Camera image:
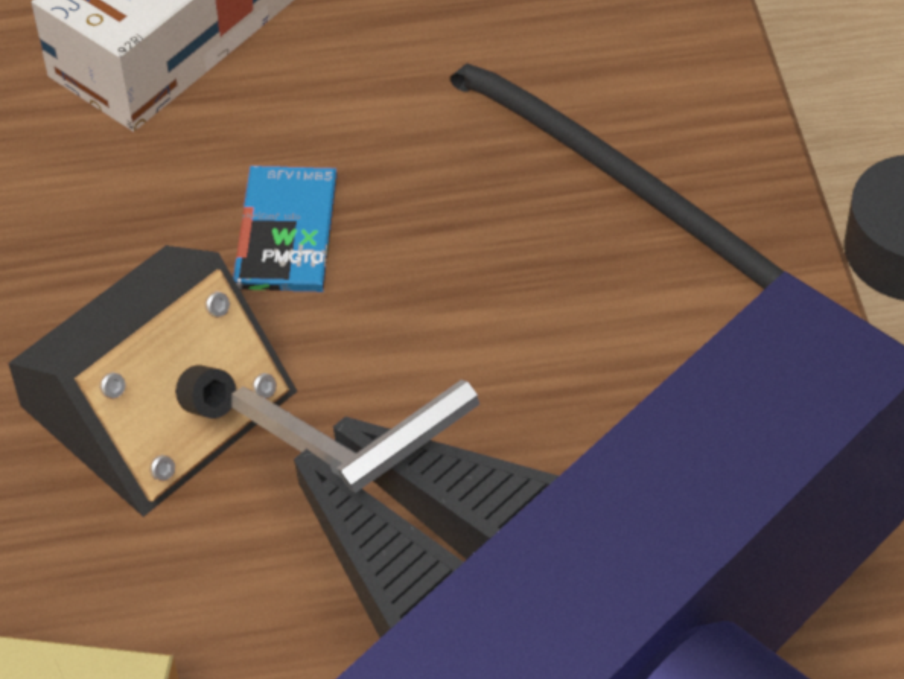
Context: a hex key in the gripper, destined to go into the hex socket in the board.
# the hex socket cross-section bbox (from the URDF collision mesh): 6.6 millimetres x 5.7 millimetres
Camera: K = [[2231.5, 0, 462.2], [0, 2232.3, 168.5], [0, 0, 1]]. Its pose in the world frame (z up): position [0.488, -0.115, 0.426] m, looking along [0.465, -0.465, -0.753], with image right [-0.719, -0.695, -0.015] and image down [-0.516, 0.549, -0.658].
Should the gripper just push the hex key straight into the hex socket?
No. Tilt the hex key's tail end 6° toward the top of the picture and 12° away from the viewer, pivoting on its tip. Then guide it straight in.
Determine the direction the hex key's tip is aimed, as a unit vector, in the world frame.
[0.74, -0.21, -0.63]
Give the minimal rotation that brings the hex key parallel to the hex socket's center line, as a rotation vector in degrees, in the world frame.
[7, -5, 10]
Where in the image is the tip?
(242, 399)
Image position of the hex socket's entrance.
(214, 393)
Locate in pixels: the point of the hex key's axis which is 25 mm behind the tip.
(277, 420)
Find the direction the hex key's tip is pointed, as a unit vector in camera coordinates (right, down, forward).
[-0.38, -0.08, 0.92]
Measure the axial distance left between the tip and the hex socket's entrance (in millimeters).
12.3
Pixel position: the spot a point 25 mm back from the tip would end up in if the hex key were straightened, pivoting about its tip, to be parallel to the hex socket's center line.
(302, 413)
